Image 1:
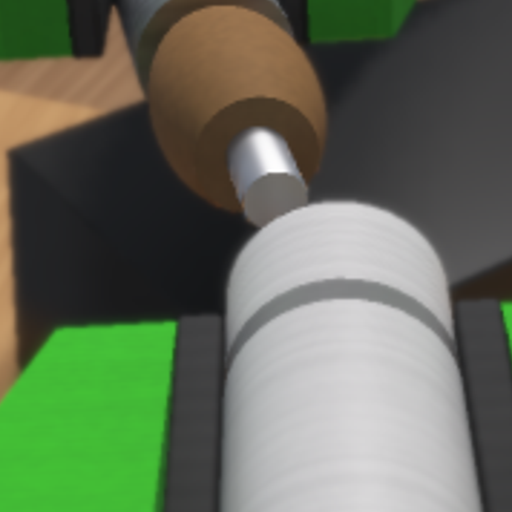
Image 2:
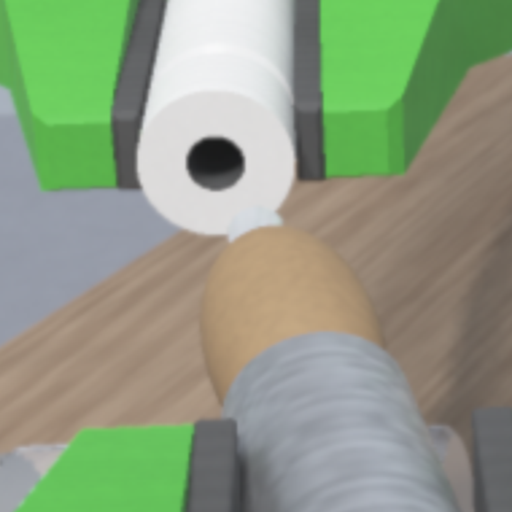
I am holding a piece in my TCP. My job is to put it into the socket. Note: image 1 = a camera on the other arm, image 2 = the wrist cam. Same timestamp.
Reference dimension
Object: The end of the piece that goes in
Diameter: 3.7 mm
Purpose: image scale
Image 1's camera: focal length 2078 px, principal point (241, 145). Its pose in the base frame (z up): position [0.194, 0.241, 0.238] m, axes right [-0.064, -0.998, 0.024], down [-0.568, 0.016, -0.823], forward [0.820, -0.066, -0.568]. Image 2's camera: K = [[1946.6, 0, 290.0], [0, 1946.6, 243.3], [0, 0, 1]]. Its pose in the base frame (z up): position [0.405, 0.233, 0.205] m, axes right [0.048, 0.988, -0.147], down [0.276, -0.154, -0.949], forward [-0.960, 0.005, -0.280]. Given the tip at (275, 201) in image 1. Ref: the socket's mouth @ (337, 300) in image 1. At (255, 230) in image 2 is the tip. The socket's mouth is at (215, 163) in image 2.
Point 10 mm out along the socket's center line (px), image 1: (331, 206)
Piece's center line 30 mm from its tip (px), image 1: (200, 21)
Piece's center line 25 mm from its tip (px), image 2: (325, 442)
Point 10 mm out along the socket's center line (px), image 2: (209, 224)
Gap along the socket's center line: 11 mm
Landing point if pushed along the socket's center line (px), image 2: (259, 162)
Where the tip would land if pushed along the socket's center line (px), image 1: (276, 305)
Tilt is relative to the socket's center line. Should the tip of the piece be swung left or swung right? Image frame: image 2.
It should be swung right.
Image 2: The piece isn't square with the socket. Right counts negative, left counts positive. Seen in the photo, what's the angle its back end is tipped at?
-10°
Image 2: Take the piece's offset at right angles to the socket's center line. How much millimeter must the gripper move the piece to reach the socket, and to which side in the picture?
3 mm to the left
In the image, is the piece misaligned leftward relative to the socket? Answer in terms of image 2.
No
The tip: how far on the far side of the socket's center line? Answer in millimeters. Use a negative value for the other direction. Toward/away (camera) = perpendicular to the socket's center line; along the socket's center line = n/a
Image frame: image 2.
0
